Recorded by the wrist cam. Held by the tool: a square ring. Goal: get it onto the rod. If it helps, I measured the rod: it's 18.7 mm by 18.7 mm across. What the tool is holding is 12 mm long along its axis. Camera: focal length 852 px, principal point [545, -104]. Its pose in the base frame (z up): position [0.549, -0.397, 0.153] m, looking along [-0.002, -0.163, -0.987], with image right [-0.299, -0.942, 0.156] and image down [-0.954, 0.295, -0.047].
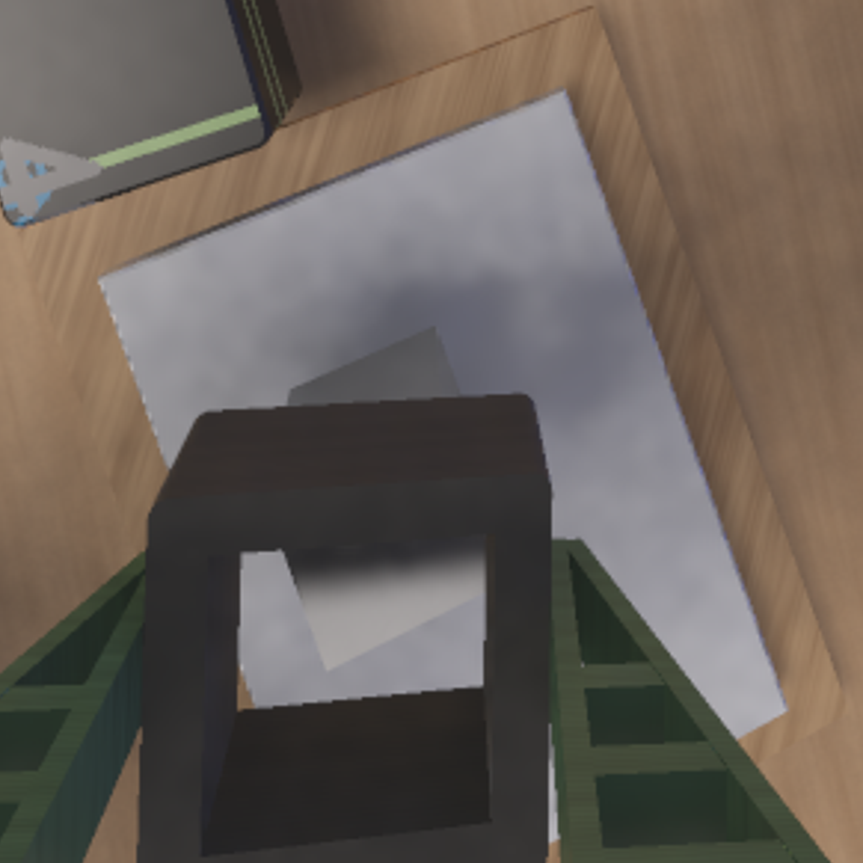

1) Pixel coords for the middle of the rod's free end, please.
[384, 539]
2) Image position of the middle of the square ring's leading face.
[365, 573]
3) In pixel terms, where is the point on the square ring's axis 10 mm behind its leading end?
[354, 669]
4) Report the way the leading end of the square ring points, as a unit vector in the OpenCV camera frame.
[-0.13, 0.04, 0.99]
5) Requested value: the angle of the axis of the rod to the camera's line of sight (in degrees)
34
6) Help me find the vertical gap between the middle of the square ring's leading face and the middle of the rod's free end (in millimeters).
10
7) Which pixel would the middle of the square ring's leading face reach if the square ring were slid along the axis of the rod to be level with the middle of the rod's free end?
[370, 503]
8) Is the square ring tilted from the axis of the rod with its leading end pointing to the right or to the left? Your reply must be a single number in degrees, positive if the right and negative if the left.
2
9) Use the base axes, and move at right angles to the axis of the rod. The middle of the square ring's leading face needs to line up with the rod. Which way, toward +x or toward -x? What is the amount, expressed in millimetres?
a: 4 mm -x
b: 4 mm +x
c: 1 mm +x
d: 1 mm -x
a
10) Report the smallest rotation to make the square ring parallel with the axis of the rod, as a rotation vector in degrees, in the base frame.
[2, 0, 0]
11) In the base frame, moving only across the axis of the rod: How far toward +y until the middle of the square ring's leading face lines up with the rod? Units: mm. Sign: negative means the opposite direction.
0
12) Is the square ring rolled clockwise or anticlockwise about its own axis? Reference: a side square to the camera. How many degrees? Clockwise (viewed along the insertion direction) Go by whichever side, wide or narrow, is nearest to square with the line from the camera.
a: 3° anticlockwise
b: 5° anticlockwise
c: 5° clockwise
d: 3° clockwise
b
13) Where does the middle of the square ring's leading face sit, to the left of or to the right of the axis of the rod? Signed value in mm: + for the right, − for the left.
-2
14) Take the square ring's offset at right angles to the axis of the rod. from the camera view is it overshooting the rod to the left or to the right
to the left
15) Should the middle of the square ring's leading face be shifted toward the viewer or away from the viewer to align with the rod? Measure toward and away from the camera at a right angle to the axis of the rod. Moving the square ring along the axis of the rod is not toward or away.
away
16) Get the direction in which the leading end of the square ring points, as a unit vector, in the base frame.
[0.00, -0.03, -1.00]
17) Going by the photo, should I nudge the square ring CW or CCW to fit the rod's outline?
Nudge it 21° CCW.
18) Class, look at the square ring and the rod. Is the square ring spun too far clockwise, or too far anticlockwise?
clockwise
